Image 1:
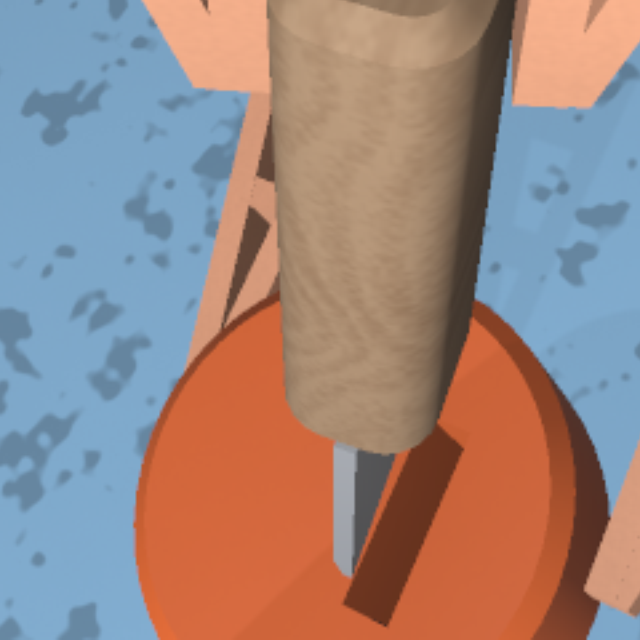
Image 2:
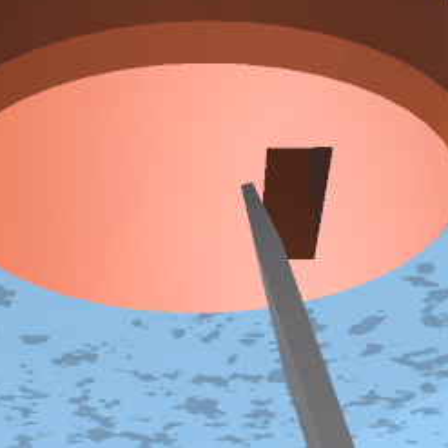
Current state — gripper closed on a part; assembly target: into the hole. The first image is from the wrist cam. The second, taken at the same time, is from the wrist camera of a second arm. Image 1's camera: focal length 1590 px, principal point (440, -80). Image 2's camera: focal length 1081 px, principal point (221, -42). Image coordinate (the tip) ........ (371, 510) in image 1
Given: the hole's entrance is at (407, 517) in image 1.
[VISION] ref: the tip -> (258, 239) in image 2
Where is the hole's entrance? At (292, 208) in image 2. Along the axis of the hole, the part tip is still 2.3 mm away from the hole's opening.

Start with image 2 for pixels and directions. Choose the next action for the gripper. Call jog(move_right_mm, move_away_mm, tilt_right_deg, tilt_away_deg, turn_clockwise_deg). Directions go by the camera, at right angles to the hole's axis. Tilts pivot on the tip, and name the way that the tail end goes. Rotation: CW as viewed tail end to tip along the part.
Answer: jog(3.0, -0.8, -12, 16, 8)
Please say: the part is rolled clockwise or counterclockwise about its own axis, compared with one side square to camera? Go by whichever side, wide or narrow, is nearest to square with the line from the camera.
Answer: Clockwise
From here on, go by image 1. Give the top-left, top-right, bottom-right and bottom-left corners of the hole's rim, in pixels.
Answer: (426, 413), (470, 432), (387, 627), (341, 604)
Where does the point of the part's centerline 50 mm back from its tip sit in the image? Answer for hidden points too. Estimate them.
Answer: (384, 259)
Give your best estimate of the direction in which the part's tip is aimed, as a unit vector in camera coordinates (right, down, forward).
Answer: [-0.05, 0.66, 0.75]
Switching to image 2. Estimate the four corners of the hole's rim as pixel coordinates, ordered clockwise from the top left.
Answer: (266, 147), (333, 147), (314, 259), (258, 259)
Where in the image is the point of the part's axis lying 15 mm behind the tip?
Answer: (309, 390)
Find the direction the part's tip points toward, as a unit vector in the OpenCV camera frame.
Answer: [-0.22, -0.52, 0.83]
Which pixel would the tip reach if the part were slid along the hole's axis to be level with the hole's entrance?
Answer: (257, 214)
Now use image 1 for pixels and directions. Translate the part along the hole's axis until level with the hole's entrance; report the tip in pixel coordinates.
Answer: (377, 515)
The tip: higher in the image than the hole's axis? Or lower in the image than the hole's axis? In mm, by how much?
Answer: Higher, 0.3 mm
